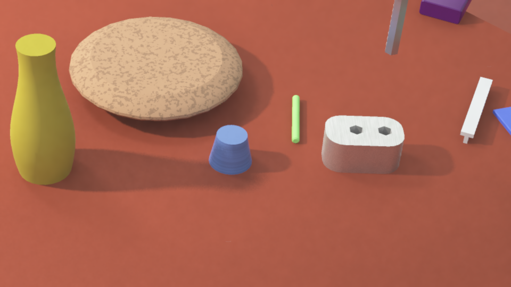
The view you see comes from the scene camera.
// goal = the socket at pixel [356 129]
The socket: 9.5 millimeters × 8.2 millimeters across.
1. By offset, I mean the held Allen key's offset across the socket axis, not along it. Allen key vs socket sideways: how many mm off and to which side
13.4 mm, right
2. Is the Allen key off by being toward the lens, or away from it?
Away from the lens, 26.2 mm.
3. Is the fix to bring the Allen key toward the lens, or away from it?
Toward the lens, 26.2 mm.
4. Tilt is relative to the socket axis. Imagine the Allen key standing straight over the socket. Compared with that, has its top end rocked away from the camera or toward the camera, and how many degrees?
Toward the camera, 4 degrees.
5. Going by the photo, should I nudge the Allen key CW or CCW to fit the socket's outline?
Nudge it 11° CCW.
